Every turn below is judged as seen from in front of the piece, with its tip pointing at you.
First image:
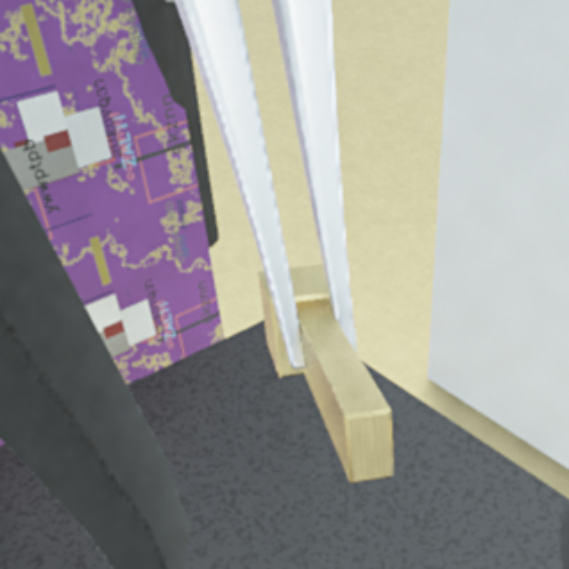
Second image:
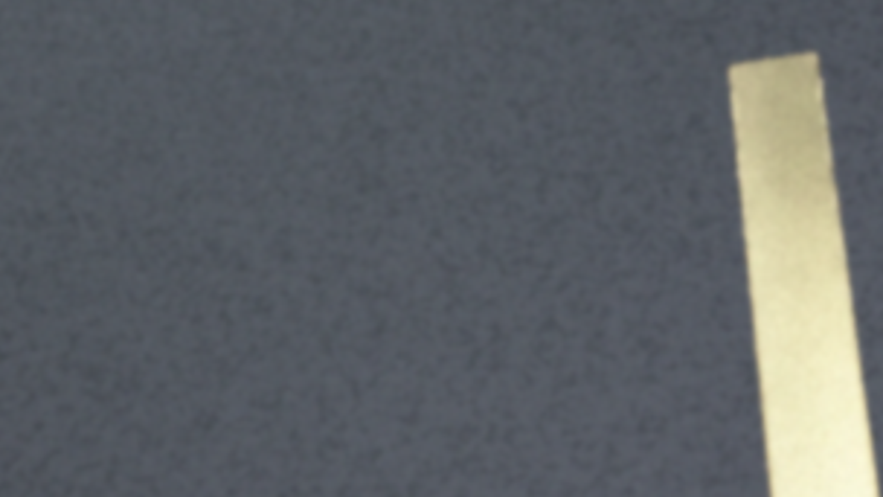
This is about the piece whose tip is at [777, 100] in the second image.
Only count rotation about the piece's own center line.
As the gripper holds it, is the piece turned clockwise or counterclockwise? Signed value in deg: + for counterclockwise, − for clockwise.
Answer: -1.0
